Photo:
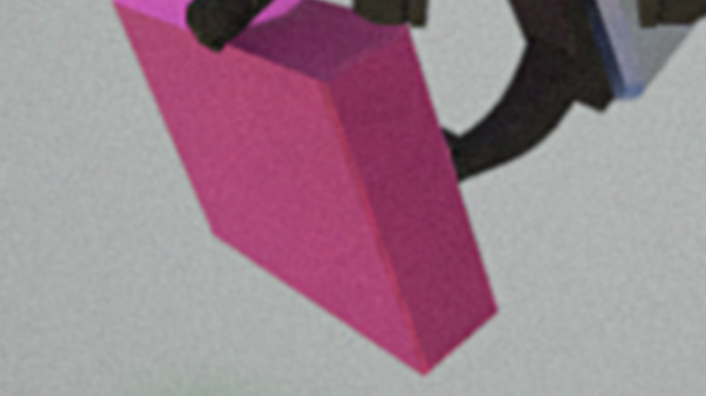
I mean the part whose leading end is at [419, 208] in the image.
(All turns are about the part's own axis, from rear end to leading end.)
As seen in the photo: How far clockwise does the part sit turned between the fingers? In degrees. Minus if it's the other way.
16
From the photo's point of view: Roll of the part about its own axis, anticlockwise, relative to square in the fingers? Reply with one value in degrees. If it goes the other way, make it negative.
-16
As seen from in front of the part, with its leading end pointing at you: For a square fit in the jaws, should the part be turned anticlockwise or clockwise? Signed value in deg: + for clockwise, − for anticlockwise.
-16
